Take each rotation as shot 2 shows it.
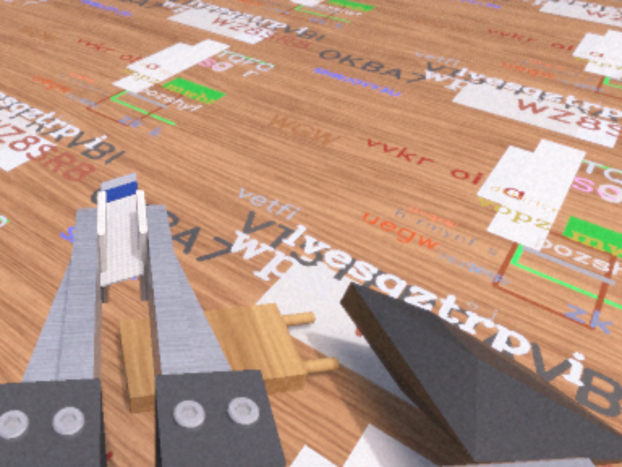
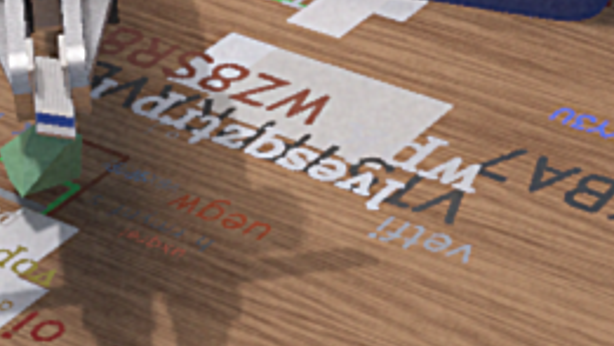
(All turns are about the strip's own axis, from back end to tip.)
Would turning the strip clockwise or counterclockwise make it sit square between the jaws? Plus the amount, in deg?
counterclockwise, 18°
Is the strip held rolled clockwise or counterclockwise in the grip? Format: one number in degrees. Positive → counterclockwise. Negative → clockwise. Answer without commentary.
-18
